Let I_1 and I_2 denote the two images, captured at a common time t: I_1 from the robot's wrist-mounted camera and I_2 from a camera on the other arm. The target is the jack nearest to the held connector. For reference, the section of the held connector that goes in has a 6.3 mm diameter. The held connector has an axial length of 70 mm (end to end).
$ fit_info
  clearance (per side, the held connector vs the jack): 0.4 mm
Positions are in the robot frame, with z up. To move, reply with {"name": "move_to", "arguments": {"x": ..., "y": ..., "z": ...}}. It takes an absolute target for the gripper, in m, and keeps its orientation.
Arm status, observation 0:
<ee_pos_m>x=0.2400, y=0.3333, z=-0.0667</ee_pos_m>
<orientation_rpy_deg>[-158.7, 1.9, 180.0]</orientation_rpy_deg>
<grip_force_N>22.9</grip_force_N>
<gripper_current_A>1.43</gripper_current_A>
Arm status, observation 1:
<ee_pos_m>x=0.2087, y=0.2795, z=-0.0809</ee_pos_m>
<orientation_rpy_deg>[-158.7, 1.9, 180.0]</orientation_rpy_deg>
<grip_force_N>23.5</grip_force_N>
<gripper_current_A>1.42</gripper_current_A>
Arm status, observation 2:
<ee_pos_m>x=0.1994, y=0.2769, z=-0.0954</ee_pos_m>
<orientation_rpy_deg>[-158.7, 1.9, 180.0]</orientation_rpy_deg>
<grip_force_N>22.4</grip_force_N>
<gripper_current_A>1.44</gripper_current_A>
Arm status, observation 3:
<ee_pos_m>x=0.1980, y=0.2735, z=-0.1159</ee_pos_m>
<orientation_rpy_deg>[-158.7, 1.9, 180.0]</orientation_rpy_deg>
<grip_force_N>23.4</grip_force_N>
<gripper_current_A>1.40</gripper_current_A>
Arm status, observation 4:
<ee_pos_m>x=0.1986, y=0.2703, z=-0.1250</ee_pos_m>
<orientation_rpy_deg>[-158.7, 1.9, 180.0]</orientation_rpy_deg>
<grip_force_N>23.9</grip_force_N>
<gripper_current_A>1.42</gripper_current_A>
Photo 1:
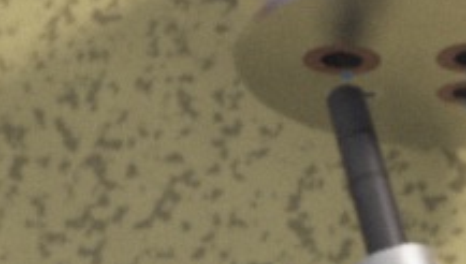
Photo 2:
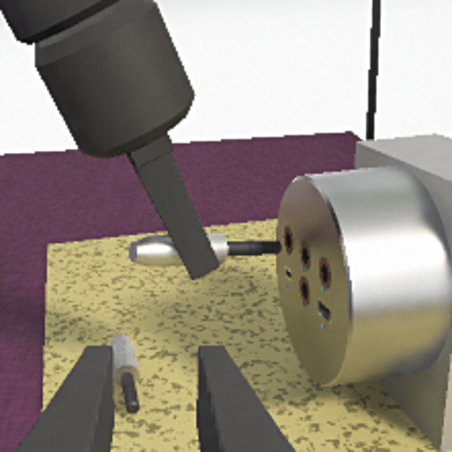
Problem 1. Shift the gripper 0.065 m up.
{"name": "move_to", "arguments": {"x": 0.1986, "y": 0.2703, "z": -0.0600}}

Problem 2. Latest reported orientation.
[-158.7, 1.9, 180.0]
